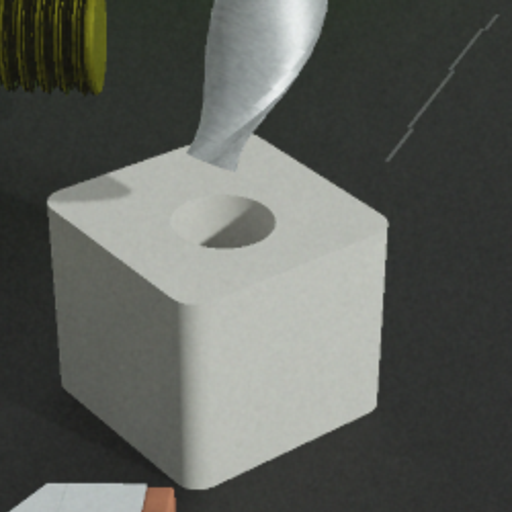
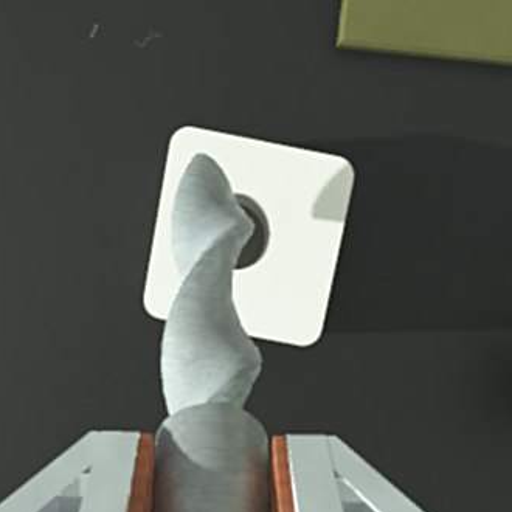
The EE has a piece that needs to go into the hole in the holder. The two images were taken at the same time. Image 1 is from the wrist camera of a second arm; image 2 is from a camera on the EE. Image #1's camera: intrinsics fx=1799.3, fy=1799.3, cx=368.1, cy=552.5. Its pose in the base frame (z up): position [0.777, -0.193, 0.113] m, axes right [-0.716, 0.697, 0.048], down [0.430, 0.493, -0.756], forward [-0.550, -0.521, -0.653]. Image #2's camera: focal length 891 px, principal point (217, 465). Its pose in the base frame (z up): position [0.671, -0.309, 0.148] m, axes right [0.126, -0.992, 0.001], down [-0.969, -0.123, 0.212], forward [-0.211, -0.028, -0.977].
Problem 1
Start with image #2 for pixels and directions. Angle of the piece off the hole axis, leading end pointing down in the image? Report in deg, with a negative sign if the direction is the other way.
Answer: -33

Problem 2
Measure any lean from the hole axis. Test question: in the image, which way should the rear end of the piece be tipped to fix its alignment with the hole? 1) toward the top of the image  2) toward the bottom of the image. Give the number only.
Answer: 1

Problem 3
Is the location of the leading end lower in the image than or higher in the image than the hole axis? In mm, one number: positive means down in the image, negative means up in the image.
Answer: -5.0
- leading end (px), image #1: (211, 162)
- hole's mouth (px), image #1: (223, 221)
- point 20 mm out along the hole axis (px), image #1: (222, 28)
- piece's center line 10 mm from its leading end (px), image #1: (251, 58)
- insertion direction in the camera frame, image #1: [-0.05, 0.76, 0.65]
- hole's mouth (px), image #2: (235, 231)
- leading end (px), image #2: (212, 187)
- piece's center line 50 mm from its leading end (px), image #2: (211, 475)
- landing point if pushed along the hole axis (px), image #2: (212, 194)
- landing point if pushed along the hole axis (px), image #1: (212, 252)
